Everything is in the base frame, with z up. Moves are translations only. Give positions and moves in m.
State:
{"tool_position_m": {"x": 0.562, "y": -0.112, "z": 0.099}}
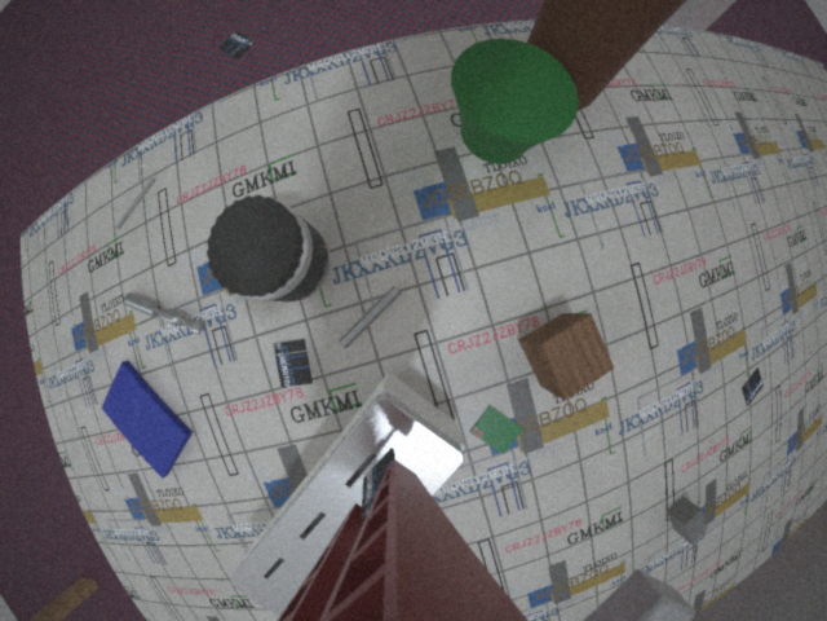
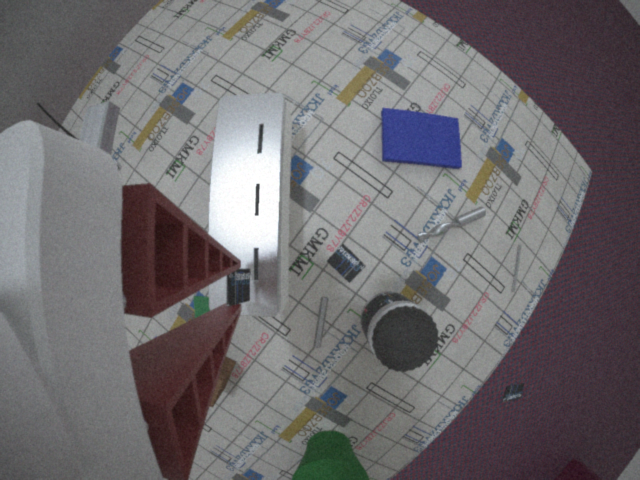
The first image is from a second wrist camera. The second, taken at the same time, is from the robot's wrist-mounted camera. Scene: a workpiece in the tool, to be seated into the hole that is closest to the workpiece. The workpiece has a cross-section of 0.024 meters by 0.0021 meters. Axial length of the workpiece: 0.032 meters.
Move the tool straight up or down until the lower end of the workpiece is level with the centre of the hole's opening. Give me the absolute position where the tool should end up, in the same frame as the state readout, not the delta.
{"x": 0.562, "y": -0.112, "z": 0.088}

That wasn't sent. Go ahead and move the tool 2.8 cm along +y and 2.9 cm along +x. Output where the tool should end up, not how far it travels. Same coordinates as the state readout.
{"x": 0.591, "y": -0.084, "z": 0.099}
